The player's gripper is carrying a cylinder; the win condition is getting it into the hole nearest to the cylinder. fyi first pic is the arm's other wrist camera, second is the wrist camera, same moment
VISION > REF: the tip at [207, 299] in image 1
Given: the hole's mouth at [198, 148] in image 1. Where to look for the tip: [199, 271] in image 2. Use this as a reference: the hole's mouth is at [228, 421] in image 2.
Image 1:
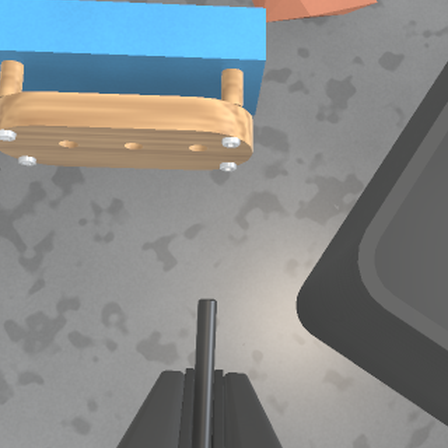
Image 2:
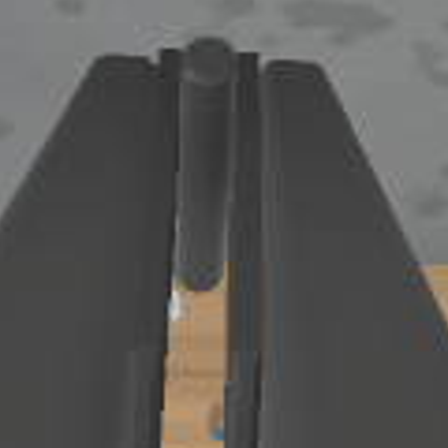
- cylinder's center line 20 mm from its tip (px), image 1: [203, 391]
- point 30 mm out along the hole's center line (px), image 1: [195, 273]
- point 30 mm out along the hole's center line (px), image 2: [232, 293]
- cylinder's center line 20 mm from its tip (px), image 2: [204, 162]
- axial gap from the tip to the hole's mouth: 36 mm
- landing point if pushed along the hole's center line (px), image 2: [199, 427]
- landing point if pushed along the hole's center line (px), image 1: [211, 147]
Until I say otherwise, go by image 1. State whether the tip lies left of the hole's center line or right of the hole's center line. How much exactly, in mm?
3 mm right
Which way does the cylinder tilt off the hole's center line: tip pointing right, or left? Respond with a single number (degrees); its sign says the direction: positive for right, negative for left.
1
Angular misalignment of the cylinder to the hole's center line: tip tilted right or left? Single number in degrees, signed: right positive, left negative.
1
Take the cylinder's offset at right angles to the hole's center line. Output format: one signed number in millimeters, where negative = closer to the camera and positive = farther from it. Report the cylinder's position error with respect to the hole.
-1
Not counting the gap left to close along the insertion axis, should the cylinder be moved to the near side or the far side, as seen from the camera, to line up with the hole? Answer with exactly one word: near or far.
far
